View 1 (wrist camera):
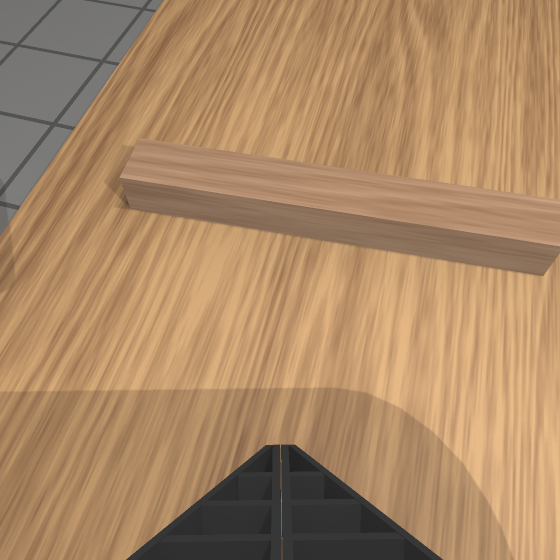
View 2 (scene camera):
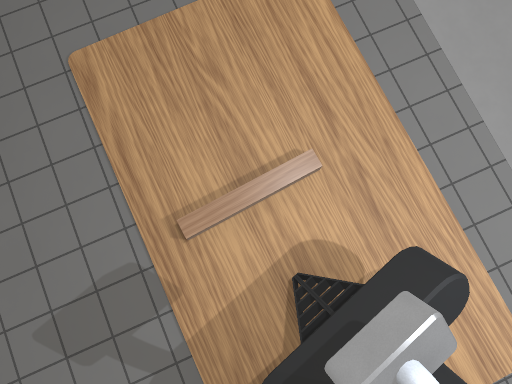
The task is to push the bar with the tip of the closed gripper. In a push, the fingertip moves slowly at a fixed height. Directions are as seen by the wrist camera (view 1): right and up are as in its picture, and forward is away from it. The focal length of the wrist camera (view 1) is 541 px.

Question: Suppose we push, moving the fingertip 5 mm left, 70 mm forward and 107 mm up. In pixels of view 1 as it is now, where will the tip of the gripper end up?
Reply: (265, 104)

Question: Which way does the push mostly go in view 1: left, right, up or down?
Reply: up

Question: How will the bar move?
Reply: It slides, and turns clockwise by about 40° (seen from above).
